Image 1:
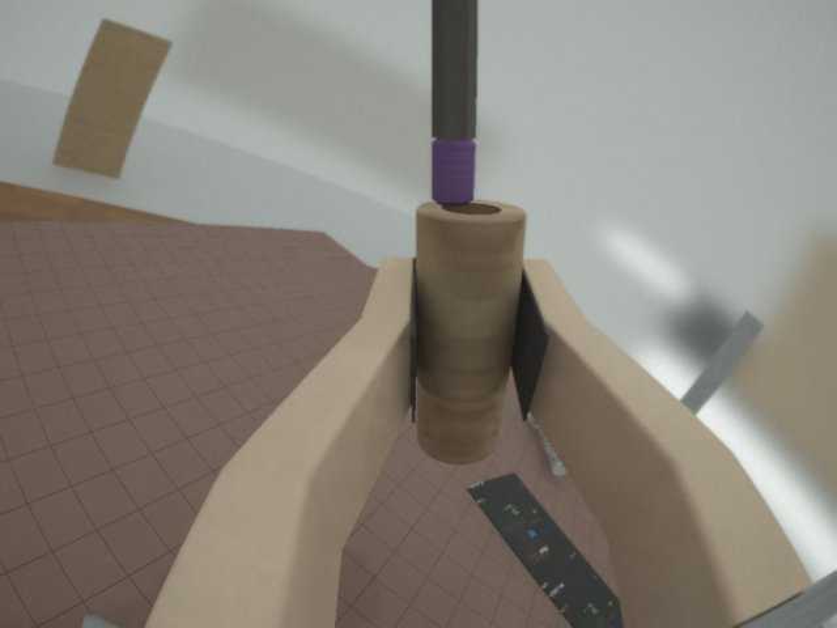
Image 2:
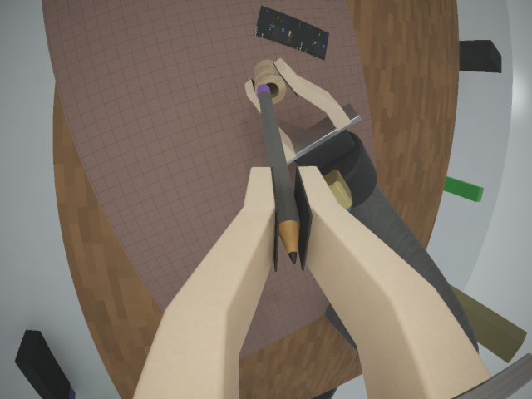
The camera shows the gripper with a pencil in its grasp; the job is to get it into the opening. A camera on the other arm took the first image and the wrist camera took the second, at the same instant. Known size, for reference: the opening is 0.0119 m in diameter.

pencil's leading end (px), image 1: [452, 202]
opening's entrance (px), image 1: [471, 208]
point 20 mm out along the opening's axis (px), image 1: [474, 106]
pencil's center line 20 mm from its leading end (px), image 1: [454, 104]
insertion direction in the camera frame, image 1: [0.00, 0.89, 0.45]
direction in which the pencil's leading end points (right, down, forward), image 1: [0.00, 0.87, 0.50]
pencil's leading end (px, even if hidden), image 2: [263, 89]
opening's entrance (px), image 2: [270, 90]
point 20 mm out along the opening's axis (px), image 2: [272, 100]
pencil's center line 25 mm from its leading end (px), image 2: [265, 103]
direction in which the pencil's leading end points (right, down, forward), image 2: [-0.08, -0.71, 0.70]
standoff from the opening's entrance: 0.03 cm
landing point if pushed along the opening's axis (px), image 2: [263, 89]
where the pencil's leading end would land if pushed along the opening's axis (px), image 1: [452, 204]

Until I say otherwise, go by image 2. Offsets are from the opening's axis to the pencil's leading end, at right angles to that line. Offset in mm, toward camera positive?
1.8 mm

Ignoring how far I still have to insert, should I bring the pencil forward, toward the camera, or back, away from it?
I should bring it back.

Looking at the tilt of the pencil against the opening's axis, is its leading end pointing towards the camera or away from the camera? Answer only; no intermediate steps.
towards

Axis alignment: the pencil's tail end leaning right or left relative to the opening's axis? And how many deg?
1 degree right

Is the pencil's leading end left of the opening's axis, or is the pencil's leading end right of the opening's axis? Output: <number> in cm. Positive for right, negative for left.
-0.50

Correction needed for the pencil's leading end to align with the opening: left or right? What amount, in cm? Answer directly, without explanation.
0.50 cm right

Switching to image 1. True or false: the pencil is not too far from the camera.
False
